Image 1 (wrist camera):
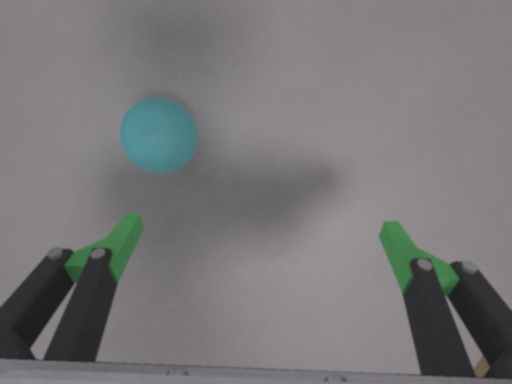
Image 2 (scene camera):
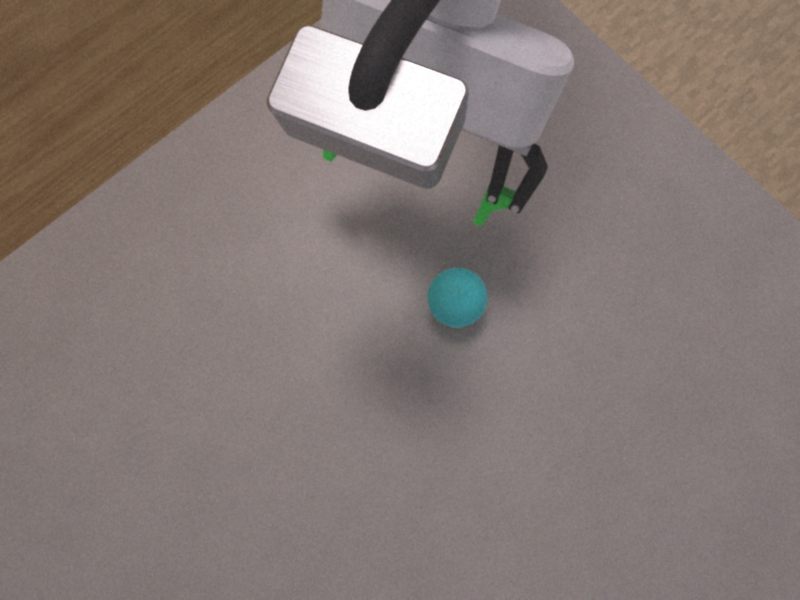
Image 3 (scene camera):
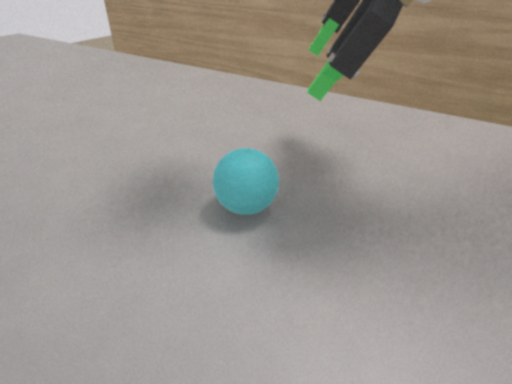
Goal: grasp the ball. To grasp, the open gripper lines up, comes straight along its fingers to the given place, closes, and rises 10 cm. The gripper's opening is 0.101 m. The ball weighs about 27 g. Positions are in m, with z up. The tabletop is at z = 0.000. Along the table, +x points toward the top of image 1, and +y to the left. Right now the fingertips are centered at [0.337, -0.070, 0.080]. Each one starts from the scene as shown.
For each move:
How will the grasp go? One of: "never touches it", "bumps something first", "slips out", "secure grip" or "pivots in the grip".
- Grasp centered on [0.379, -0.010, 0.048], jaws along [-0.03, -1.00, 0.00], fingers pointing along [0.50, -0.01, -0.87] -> never touches it
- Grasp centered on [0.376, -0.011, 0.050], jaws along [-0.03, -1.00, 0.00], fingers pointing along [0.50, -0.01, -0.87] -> never touches it
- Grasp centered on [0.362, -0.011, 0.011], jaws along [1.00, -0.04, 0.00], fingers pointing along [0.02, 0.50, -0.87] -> secure grip
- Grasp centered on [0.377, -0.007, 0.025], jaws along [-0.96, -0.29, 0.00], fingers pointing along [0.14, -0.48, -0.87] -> secure grip
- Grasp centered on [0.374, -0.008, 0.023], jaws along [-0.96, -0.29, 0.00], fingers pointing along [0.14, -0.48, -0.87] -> secure grip
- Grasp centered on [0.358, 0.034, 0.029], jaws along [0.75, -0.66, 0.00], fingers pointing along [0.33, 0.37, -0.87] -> bumps something first
